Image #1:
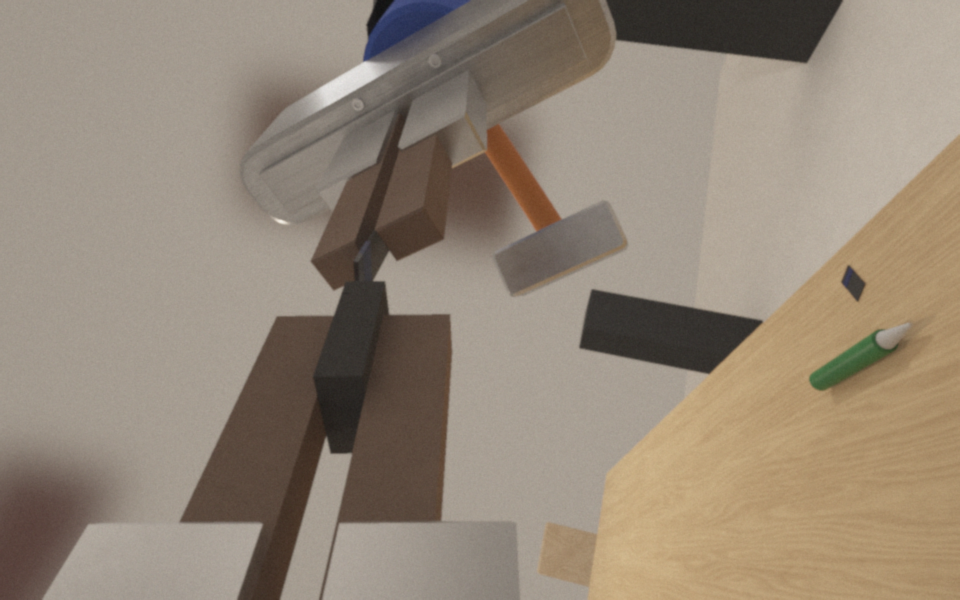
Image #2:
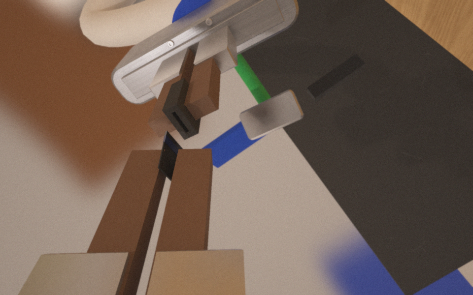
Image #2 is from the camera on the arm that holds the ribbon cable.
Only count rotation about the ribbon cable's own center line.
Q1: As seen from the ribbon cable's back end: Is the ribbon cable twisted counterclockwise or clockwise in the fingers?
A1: Counterclockwise

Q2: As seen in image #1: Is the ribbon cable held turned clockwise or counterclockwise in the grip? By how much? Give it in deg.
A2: Clockwise, 31°

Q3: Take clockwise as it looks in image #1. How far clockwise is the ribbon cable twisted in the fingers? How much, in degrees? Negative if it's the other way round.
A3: 31
